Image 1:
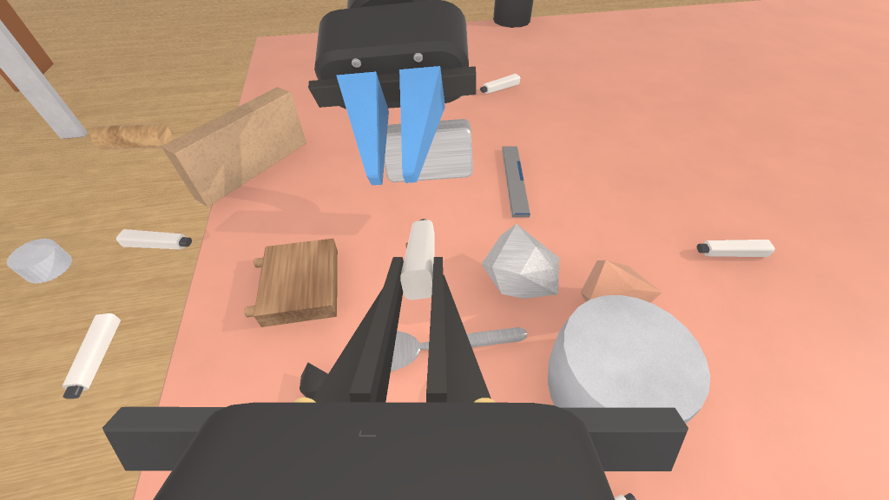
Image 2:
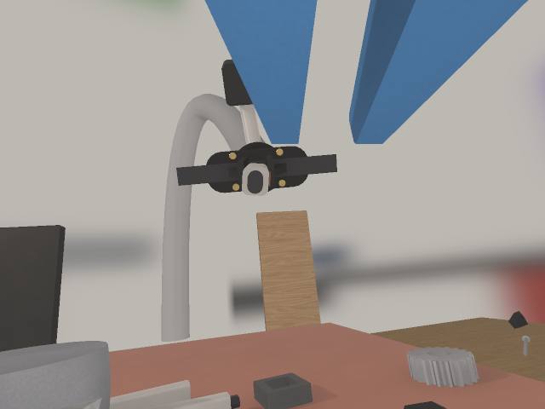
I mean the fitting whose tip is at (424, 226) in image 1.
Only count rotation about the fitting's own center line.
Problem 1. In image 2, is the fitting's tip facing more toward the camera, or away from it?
Toward
